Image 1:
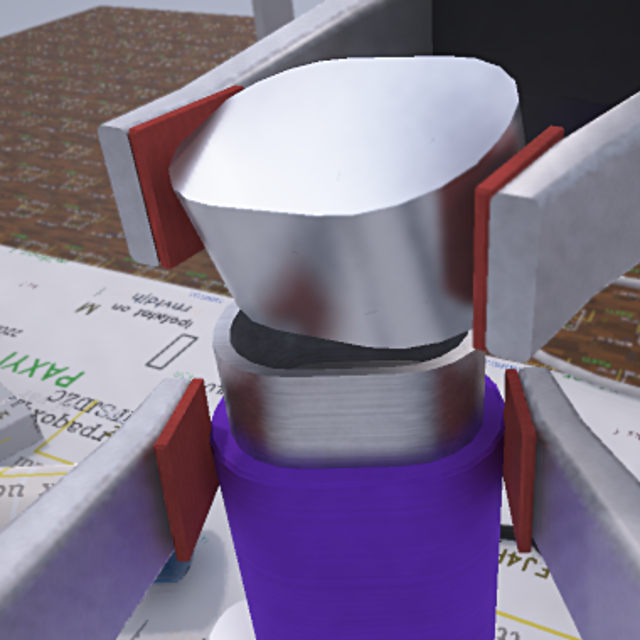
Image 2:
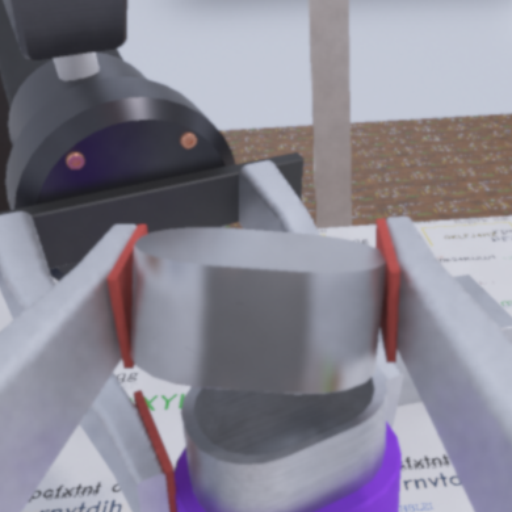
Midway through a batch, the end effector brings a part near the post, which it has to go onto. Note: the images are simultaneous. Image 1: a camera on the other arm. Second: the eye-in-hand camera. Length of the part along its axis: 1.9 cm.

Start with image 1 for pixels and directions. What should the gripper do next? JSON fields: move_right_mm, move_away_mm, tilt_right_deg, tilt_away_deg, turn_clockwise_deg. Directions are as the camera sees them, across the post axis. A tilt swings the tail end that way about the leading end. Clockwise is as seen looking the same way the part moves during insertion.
{"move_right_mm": -4.8, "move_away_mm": 1.6, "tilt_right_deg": 13, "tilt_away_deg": 10, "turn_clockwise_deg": -29}
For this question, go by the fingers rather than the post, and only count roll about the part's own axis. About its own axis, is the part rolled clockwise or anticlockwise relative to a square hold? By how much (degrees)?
Anticlockwise, 1°
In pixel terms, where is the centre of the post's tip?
(350, 320)
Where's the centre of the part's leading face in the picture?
(380, 257)
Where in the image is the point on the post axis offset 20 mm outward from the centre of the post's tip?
(338, 185)
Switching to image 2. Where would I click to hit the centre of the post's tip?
(285, 393)
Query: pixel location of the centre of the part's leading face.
(255, 353)
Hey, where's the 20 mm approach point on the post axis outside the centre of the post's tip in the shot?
(281, 302)
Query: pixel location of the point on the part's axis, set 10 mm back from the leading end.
(259, 299)
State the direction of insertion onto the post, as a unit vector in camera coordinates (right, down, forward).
[0.03, 0.91, 0.42]
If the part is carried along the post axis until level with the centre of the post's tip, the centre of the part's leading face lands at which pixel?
(259, 398)
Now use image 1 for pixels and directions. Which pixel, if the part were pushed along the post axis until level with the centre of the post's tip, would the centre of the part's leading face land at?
(384, 324)
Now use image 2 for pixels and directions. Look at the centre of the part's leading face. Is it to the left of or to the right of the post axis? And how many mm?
Left, 5.0 mm
